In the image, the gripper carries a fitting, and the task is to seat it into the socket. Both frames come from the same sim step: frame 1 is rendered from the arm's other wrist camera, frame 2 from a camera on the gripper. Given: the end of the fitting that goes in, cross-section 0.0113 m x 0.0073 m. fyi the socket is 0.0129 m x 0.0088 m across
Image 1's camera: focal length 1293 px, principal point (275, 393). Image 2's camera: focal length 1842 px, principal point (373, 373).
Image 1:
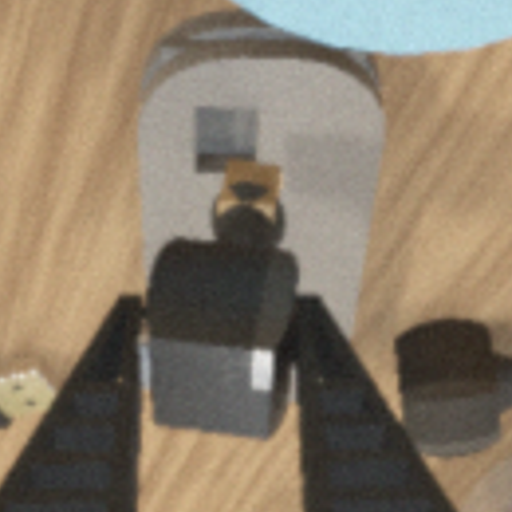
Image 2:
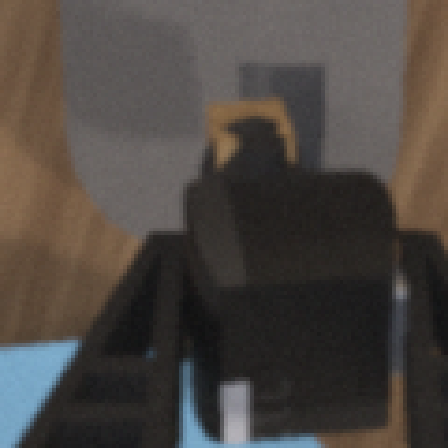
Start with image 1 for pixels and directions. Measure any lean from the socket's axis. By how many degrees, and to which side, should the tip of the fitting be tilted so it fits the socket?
9° to the left

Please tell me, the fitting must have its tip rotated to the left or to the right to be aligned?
To the left.

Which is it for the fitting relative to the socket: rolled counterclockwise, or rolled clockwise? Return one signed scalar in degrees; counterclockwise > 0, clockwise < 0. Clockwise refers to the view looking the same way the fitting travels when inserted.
1

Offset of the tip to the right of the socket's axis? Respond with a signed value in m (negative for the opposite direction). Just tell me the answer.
0.0037

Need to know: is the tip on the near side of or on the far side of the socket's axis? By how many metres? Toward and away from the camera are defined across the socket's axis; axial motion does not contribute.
Far side, 0.0008 m

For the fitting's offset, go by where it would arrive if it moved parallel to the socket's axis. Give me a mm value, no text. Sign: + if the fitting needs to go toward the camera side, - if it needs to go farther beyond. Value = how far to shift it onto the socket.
0.8

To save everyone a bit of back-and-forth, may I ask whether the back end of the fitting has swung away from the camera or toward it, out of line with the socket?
Toward

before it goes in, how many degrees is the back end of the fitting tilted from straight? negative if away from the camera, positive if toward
+7°

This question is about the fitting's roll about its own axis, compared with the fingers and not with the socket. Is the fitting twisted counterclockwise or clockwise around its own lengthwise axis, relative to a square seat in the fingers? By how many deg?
Clockwise, 1°
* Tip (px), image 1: (254, 192)
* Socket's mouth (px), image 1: (227, 141)
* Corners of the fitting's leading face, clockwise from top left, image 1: (229, 159), (280, 164), (277, 225), (229, 219)
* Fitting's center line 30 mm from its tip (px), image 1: (220, 351)
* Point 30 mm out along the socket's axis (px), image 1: (228, 310)
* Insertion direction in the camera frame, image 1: [-0.03, -0.83, 0.56]
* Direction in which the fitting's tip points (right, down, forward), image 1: [0.13, -0.74, 0.65]
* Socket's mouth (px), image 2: (281, 124)
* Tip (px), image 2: (243, 150)
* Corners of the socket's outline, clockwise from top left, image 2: (238, 63), (325, 65), (322, 182), (238, 181)
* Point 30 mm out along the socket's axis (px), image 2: (280, 245)
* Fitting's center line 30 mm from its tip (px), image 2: (293, 317)
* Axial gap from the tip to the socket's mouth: 0.0090 m
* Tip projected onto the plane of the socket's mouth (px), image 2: (245, 117)
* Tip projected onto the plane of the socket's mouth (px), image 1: (253, 145)
